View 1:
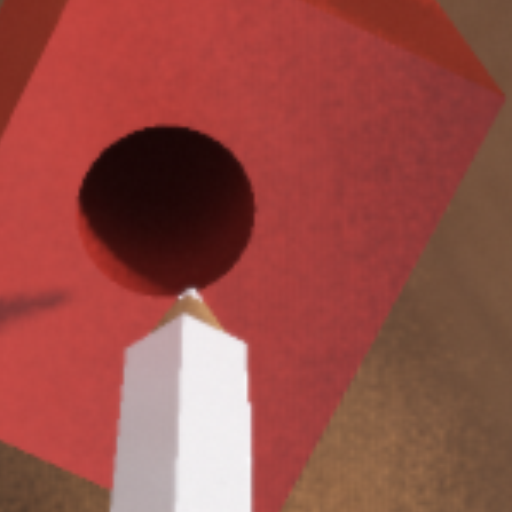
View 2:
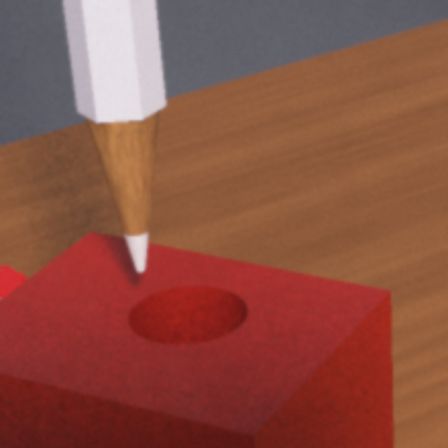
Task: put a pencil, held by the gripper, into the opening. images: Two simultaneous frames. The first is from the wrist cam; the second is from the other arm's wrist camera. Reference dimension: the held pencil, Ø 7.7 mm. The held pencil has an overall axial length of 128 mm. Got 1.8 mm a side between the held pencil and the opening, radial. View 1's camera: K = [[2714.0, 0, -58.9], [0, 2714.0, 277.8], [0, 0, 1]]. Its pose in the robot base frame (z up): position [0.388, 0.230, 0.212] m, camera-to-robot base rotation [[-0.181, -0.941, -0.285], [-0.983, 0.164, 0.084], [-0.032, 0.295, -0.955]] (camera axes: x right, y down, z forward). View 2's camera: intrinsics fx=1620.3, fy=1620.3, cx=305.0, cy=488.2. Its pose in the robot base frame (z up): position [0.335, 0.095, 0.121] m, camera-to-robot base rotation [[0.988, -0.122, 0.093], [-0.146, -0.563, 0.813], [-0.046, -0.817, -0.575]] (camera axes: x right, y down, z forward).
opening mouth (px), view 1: (165,212)
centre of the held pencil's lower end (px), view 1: (190,294)
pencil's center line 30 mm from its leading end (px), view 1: (184,476)
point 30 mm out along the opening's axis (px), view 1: (192,367)
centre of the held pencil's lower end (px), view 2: (140,270)
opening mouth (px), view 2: (187,314)
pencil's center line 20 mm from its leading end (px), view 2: (115,53)
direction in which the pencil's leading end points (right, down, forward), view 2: [0.06, 0.85, 0.52]
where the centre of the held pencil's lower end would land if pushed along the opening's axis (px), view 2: (146,322)
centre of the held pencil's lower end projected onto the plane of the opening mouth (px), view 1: (185,268)
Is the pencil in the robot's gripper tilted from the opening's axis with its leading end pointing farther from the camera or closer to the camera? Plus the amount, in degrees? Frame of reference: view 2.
closer, 3.8 degrees
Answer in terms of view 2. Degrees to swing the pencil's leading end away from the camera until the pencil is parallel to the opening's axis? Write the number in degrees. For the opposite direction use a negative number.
+3.8
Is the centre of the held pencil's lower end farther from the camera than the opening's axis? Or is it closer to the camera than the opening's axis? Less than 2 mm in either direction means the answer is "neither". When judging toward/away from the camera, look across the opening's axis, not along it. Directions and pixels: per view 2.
neither
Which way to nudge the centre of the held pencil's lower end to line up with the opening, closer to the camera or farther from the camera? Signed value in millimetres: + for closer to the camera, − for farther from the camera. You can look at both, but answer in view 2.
-0.7
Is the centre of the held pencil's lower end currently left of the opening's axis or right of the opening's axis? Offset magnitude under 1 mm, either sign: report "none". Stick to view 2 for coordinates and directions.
left
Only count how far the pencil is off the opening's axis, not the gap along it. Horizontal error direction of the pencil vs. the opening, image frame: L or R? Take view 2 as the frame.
L
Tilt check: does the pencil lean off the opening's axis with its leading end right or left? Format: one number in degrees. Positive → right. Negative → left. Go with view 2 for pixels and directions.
+0.1
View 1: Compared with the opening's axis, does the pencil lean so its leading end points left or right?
right
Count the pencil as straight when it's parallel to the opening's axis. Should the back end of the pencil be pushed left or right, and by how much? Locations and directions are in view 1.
Right, 3.8°
